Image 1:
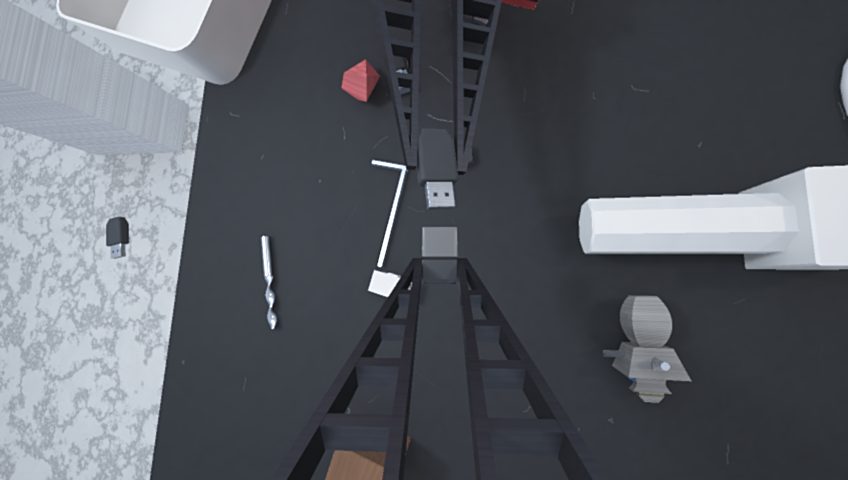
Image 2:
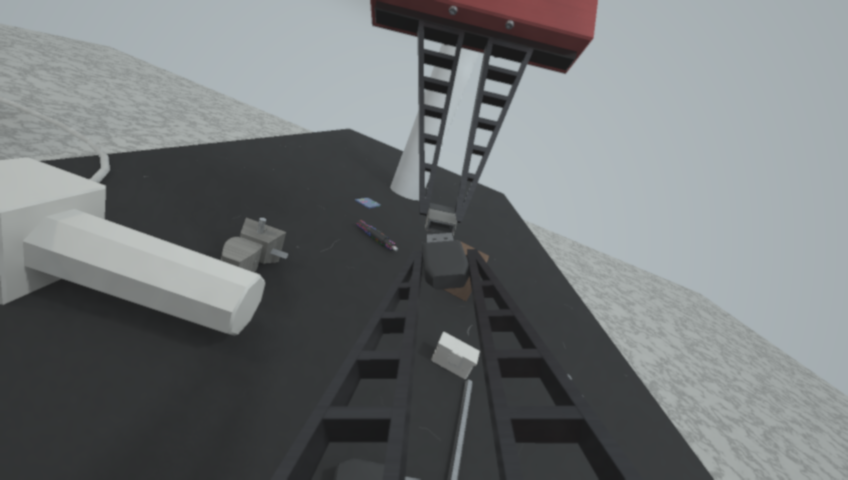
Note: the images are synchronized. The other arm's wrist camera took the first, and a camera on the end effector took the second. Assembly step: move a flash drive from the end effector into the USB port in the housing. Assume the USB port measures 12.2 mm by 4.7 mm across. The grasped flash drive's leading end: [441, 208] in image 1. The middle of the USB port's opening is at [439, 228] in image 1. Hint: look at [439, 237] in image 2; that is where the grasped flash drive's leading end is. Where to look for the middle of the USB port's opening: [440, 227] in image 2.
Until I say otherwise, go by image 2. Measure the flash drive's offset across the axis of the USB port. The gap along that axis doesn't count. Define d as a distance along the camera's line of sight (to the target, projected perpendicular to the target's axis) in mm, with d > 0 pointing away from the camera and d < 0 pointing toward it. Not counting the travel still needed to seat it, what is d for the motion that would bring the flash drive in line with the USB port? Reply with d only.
-1.1
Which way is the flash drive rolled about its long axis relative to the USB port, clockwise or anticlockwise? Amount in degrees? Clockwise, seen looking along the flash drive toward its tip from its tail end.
15 deg anticlockwise
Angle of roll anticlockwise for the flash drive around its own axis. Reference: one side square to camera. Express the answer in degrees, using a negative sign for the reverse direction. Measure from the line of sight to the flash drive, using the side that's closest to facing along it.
-9
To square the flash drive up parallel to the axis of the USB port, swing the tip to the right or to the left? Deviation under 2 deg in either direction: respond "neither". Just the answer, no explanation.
right
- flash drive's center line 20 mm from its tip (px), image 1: [436, 167]
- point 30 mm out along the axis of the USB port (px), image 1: [439, 165]
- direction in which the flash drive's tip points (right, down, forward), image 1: [0.09, 0.97, -0.20]
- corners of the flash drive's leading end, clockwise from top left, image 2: [426, 234], [451, 232], [451, 240], [427, 242]
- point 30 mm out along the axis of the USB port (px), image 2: [441, 255]
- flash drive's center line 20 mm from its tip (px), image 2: [443, 258]
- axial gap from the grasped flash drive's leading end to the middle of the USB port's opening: 9.8 mm
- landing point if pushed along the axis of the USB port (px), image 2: [439, 229]
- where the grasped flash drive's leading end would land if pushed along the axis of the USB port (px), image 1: [441, 229]
